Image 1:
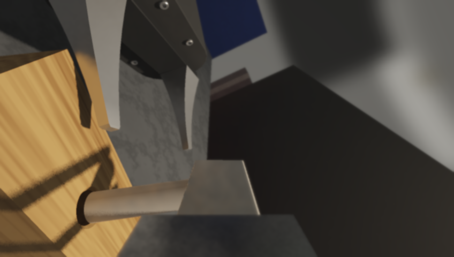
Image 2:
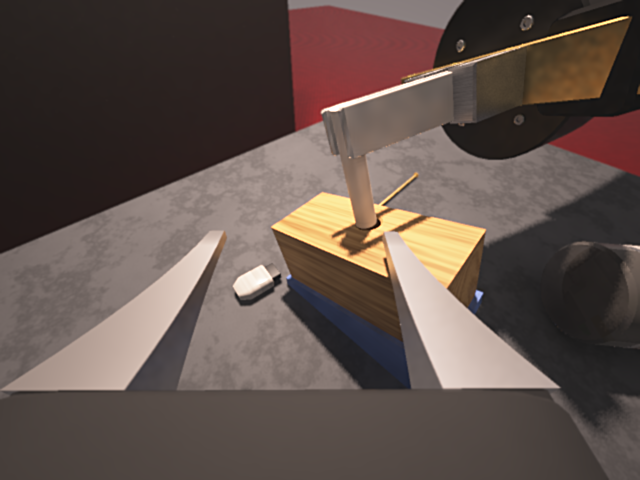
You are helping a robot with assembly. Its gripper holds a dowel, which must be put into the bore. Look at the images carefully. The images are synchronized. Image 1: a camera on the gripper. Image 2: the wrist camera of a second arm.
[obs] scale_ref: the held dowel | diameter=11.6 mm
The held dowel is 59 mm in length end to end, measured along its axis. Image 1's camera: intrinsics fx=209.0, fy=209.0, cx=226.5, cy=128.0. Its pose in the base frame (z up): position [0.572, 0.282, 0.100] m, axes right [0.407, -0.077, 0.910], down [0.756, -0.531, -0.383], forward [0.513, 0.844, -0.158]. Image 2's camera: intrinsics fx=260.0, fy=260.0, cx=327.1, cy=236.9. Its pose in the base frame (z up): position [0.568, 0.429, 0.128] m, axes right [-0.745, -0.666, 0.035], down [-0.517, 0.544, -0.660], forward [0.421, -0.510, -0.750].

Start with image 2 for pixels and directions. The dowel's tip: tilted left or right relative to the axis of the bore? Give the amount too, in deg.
Right, 1.8 degrees
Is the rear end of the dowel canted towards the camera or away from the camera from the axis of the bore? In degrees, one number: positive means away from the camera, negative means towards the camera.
-1.2
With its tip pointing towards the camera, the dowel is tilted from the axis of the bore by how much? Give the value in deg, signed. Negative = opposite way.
-1.2
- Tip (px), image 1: x=93, y=207
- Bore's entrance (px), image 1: x=90, y=206
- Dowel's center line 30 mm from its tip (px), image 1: x=170, y=196
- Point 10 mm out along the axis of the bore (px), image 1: x=116, y=203
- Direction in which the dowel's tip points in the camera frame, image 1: [-0.99, 0.12, -0.06]
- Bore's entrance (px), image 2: x=368, y=222
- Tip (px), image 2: x=365, y=222
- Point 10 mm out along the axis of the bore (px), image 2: x=366, y=206
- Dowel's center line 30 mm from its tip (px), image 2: x=355, y=171
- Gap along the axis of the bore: 0.4 mm
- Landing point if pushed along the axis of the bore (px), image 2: x=366, y=222
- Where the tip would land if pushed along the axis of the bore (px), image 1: x=92, y=207
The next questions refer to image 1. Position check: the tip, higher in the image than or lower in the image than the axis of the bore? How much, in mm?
Lower, 0.2 mm
